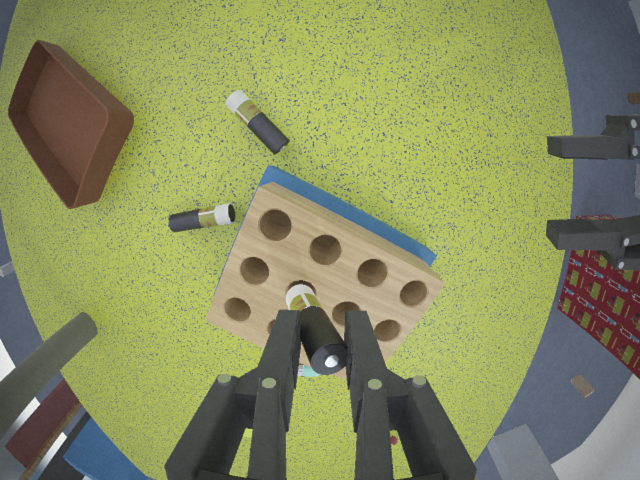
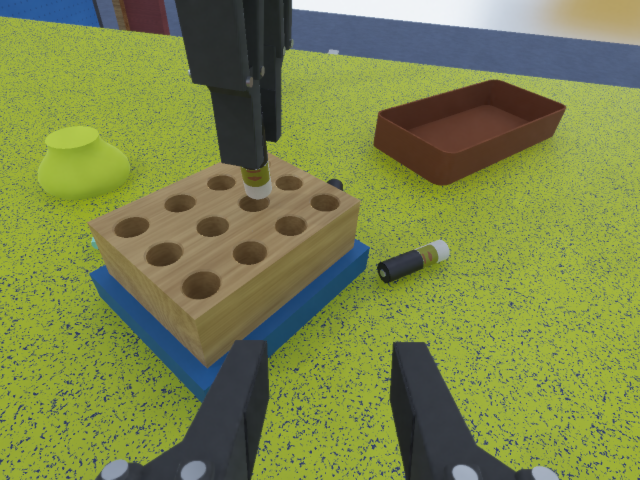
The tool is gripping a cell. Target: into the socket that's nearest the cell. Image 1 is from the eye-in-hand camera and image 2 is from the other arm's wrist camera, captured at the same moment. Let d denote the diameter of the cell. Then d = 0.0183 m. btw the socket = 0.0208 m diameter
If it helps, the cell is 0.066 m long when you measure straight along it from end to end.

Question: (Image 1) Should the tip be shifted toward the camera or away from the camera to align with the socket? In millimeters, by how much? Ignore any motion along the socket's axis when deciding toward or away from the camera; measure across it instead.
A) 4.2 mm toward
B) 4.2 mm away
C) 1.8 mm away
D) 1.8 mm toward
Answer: B
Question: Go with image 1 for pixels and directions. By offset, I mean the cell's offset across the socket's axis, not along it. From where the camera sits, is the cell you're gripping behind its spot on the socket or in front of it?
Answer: In front
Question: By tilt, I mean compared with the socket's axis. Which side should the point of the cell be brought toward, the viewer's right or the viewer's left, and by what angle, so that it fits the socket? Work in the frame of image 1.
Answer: The viewer's right, 16°
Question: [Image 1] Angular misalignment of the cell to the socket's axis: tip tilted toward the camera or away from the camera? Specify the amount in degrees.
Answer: away, 5°
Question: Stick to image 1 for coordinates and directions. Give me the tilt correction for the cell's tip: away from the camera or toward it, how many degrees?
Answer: Toward the camera, 5°
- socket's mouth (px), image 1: [301, 294]
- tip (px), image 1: [299, 297]
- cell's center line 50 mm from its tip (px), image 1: [321, 341]
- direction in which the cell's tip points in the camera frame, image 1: [-0.27, -0.23, 0.93]
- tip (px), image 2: [258, 189]
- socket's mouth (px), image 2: [253, 202]
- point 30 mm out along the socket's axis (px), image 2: [251, 165]
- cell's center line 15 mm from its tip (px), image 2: [256, 174]
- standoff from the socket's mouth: 12.1 mm
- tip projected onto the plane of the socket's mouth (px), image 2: [259, 203]
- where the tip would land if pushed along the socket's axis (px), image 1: [301, 288]
